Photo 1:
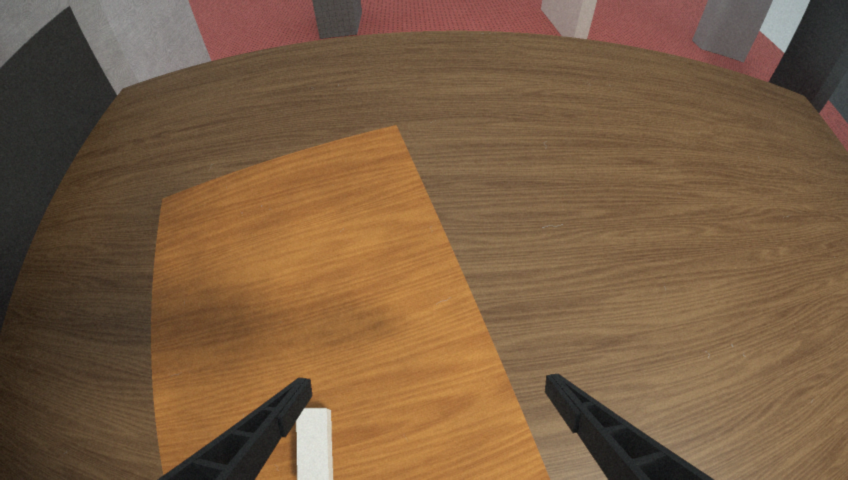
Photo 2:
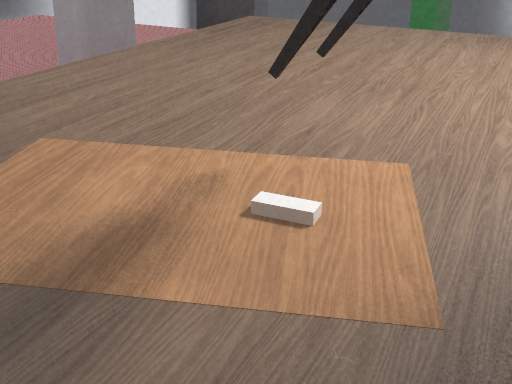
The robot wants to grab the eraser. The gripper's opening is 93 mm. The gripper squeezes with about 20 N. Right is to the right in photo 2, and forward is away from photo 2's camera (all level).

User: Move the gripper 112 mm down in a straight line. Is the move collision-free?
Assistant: No.
